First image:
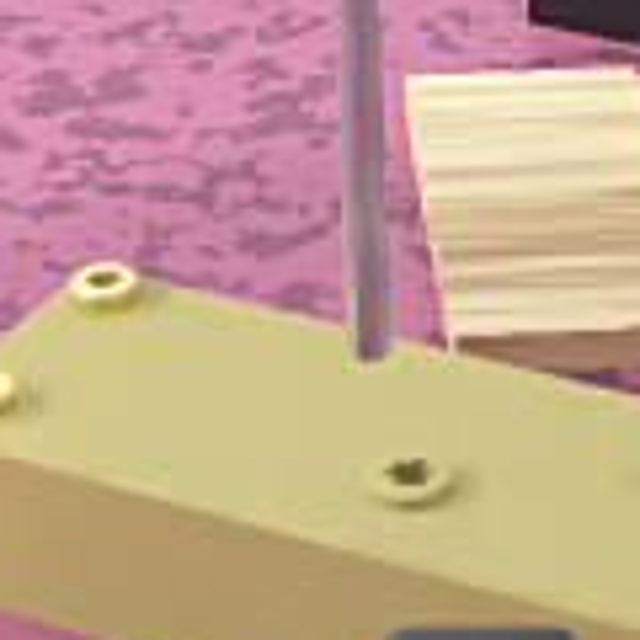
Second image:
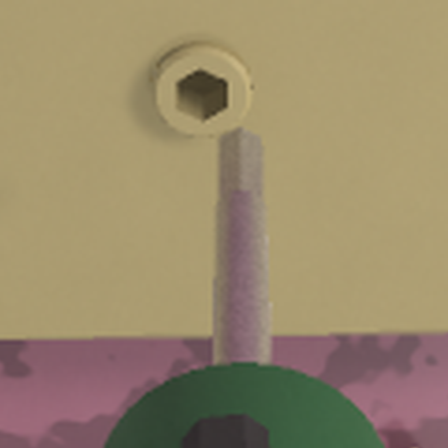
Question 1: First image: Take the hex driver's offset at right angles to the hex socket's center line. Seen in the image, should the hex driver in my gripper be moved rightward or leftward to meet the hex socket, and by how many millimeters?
Rightward, 3.4 mm

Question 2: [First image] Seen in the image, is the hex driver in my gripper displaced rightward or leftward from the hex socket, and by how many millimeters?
Leftward, 3.4 mm
